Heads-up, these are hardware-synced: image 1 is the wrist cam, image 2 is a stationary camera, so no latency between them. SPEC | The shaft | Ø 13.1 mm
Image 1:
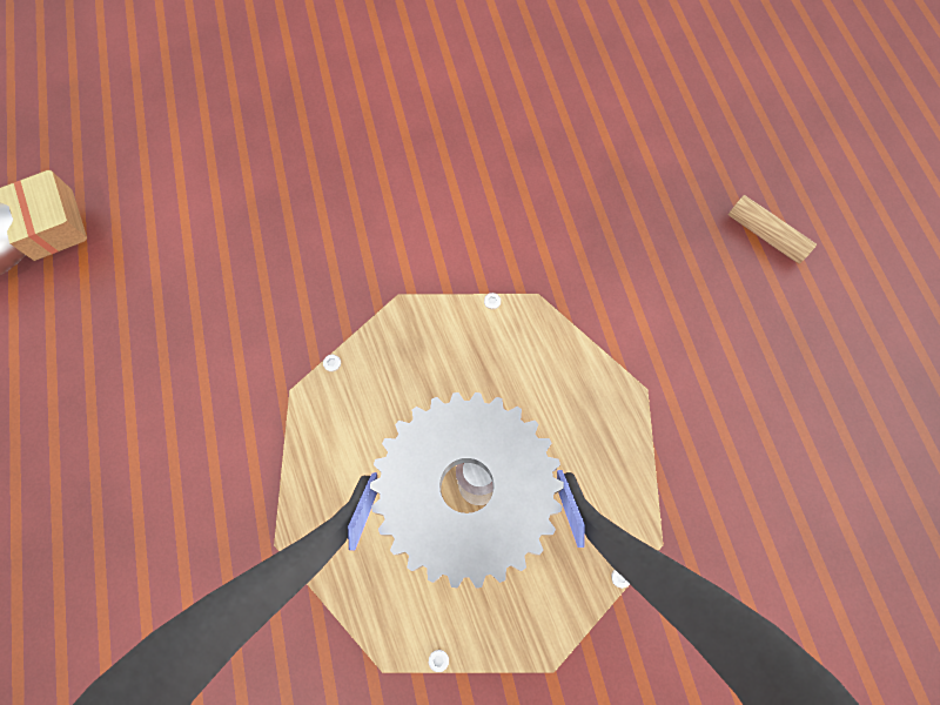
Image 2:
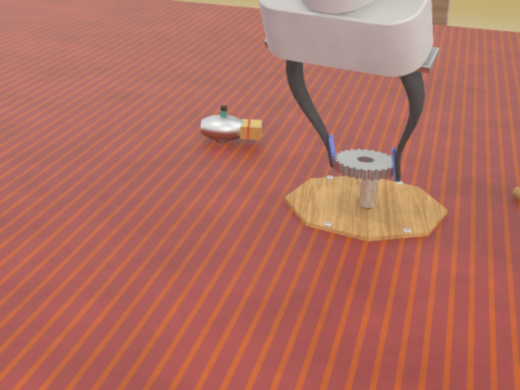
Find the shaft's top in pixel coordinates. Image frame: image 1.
[479, 469]
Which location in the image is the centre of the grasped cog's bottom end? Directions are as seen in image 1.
[467, 488]
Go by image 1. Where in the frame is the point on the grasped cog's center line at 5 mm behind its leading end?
[466, 486]
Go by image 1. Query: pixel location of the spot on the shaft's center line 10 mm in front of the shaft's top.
[479, 463]
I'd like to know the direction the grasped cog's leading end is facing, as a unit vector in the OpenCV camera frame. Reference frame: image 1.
[0.01, 0.33, 0.94]
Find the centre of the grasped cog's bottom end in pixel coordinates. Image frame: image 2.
[364, 168]
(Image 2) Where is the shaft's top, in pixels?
[370, 168]
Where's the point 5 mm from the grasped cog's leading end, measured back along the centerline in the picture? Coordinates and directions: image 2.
[365, 162]
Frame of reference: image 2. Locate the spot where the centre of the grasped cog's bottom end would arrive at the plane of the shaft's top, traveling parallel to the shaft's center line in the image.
[364, 169]
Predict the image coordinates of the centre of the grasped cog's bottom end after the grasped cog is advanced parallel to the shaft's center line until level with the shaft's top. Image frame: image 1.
[467, 488]
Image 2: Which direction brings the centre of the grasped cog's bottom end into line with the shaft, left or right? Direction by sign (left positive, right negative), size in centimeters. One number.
-0.49
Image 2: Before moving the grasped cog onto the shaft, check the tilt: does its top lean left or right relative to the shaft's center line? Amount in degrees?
0°
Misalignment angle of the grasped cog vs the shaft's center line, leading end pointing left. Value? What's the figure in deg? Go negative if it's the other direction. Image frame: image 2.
0
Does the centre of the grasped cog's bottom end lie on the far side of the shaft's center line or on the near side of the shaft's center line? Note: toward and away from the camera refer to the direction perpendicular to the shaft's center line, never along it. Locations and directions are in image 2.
Near side
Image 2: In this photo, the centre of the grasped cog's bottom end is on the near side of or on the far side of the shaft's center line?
Near side
